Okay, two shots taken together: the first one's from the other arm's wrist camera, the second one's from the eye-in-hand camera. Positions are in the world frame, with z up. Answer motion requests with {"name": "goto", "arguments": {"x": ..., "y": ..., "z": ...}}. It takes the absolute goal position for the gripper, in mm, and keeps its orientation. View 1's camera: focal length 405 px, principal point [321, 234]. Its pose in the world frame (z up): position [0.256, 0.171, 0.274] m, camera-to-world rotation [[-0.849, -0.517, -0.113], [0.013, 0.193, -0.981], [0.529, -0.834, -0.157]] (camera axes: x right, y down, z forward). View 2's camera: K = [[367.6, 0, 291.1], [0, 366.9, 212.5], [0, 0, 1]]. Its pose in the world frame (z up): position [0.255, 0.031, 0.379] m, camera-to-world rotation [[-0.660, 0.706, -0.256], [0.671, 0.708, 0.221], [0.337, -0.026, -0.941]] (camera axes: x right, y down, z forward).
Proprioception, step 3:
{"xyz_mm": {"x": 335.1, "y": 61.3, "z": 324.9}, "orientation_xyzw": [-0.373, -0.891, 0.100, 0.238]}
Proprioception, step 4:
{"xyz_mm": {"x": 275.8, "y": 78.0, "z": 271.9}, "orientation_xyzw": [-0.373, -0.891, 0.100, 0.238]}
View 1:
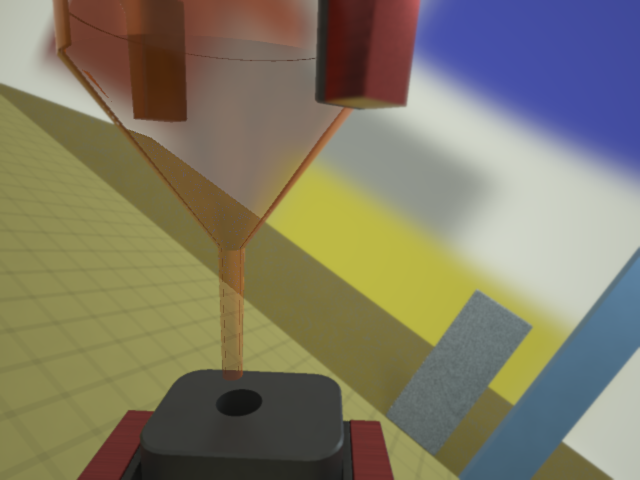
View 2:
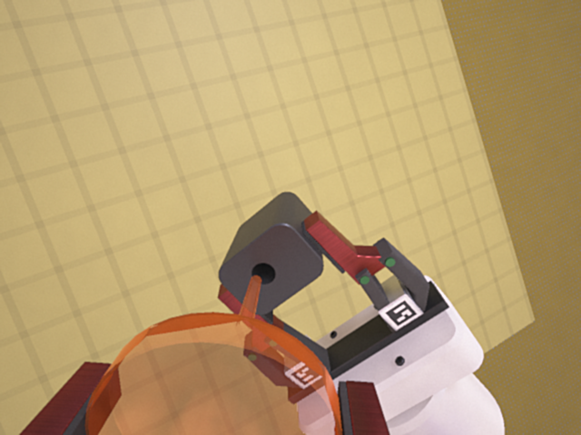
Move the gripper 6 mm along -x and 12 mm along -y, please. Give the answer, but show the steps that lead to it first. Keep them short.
Now at {"x": 275.8, "y": 78.0, "z": 271.9}
Move by {"x": -6.0, "y": -12.0, "z": 0.0}
x: 275.8 - 6.0 = 269.8
y: 78.0 - 12.0 = 66.0
z: 271.9 + 0.0 = 271.9
=> {"name": "goto", "arguments": {"x": 269.8, "y": 66.0, "z": 271.9}}
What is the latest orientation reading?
[-0.373, -0.891, 0.100, 0.238]
